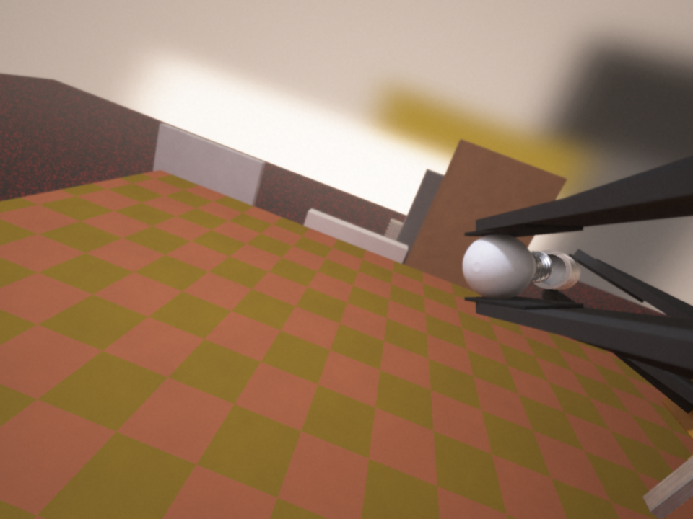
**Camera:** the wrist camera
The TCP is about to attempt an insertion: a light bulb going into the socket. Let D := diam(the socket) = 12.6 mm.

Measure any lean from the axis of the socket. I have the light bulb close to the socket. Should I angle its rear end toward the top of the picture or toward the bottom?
Top

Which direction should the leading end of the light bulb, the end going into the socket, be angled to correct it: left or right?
left

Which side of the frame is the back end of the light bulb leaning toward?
Left

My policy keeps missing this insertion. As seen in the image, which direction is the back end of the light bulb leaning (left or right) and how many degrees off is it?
Left, 17 degrees
